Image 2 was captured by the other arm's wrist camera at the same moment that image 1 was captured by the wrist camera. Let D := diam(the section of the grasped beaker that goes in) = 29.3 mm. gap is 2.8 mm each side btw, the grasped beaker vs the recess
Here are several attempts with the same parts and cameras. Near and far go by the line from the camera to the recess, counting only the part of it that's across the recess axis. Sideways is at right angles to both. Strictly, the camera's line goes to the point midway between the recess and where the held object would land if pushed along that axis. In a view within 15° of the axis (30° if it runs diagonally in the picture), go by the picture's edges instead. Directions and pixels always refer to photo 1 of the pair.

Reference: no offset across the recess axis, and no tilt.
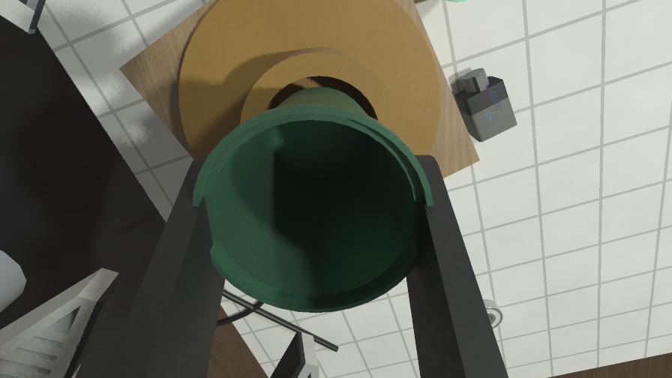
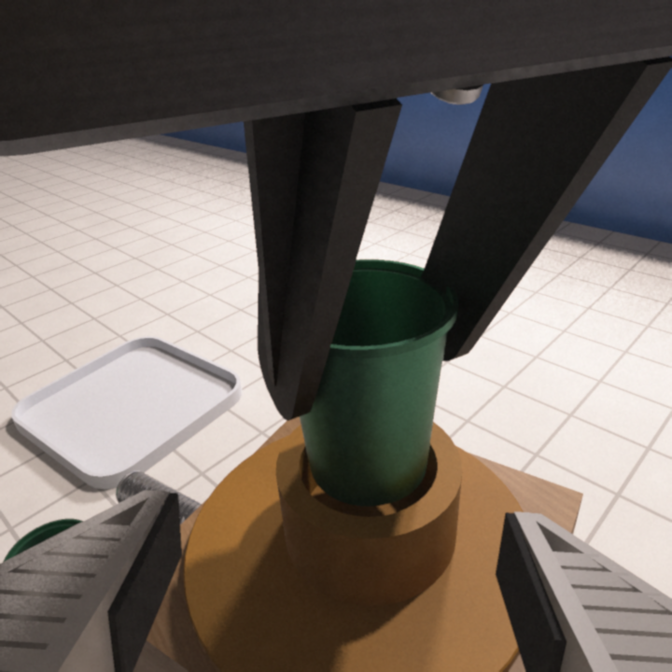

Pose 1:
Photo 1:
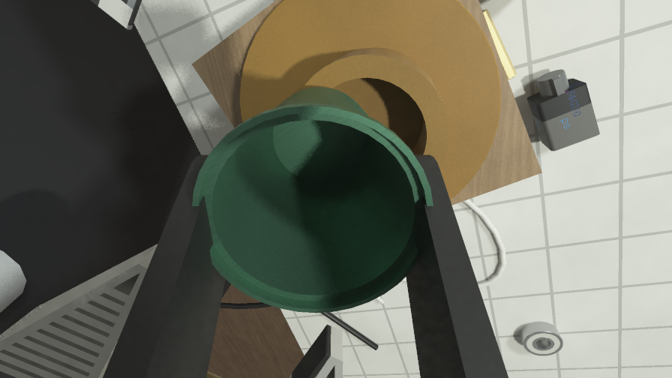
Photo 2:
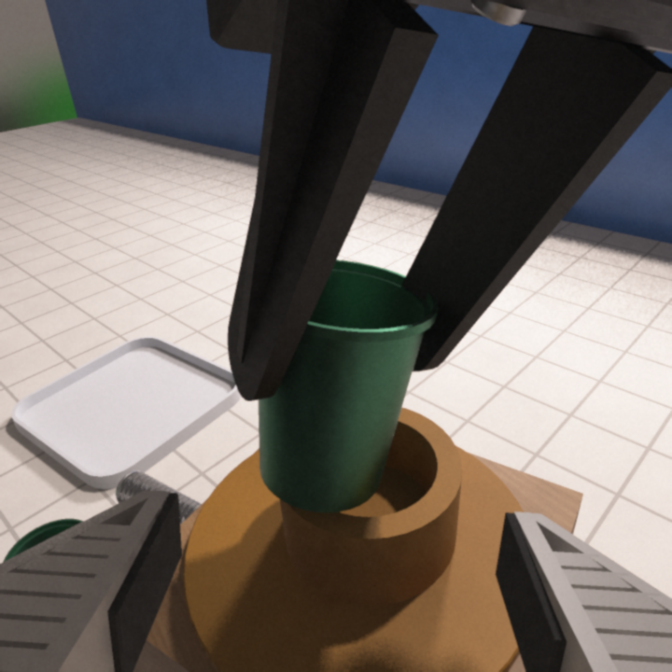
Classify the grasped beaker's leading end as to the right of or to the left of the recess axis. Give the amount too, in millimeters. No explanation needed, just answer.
Left, 12 mm

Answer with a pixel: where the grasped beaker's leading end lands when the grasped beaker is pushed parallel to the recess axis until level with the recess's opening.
[322, 134]

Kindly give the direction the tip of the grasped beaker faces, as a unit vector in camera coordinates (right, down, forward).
[0.00, -0.44, 0.90]

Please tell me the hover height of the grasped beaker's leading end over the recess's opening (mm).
3 mm

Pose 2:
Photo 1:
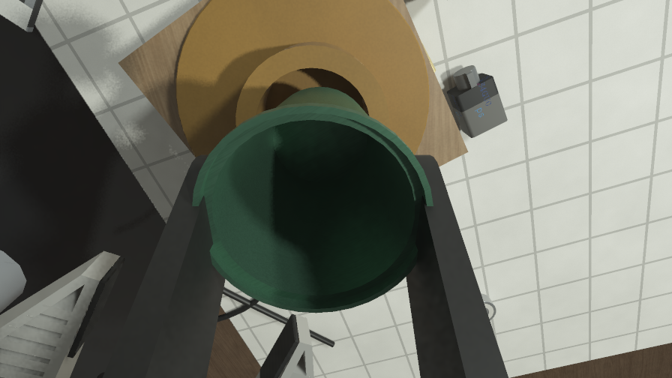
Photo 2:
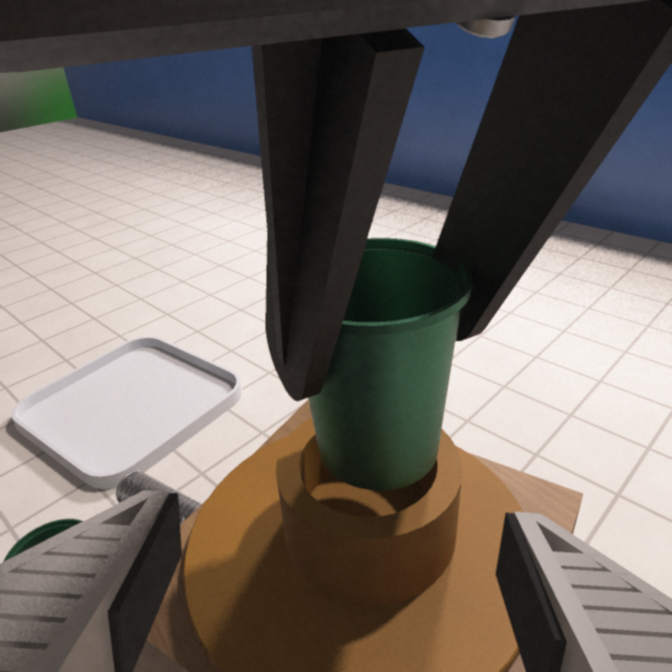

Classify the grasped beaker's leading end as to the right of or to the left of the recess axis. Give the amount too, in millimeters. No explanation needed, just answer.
Right, 2 mm

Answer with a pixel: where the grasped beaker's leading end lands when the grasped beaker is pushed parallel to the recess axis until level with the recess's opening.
[320, 133]

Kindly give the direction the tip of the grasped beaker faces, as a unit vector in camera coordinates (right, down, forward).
[0.00, -0.44, 0.90]

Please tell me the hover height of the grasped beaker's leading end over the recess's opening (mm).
6 mm
